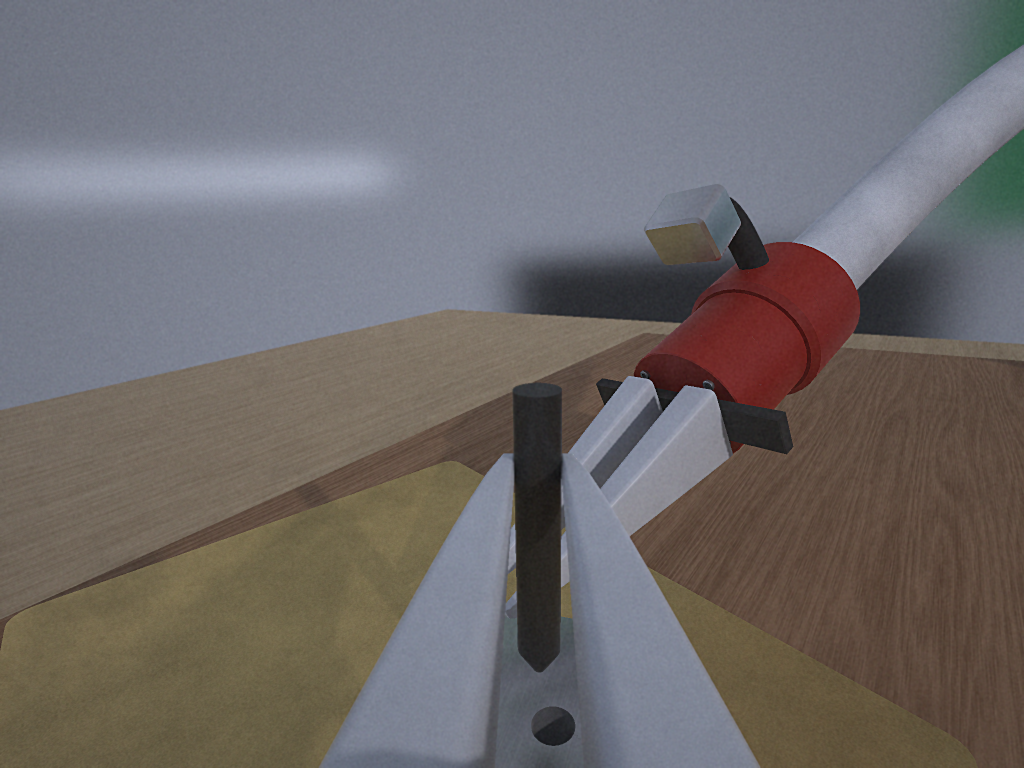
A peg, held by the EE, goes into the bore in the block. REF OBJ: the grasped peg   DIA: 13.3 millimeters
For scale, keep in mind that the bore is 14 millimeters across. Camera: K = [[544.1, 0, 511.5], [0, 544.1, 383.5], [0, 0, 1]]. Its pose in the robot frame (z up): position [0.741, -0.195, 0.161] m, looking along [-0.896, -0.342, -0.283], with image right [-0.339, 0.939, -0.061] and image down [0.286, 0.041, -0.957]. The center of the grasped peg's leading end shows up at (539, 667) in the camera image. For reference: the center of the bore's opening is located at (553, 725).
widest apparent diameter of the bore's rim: 44 px
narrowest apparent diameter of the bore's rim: 39 px
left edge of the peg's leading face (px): (533, 667)
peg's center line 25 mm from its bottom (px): (538, 600)
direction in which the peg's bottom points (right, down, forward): [0.02, 0.96, 0.28]
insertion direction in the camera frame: [0.06, 0.96, 0.28]
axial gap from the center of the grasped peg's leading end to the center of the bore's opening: 18.1 mm
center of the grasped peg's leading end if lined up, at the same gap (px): (550, 679)
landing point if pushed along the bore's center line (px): (541, 713)
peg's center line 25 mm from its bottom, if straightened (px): (535, 600)
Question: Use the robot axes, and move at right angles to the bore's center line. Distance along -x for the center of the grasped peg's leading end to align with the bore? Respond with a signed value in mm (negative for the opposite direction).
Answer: -3.3
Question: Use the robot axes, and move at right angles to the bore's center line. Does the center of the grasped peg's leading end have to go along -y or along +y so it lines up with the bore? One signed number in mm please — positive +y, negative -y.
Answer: 4.7
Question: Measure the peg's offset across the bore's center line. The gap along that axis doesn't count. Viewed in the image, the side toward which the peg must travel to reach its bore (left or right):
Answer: Right
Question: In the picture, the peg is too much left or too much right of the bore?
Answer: Too much left
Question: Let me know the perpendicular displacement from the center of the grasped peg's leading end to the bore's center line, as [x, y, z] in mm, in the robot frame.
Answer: [3.3, 4.7, 0.0]
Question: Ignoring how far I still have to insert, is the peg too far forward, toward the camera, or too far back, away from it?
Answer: It's too far back.
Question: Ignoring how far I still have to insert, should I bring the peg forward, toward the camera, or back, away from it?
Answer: I should bring it forward.
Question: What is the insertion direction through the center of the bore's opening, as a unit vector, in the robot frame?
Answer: [0.00, 0.00, -1.00]
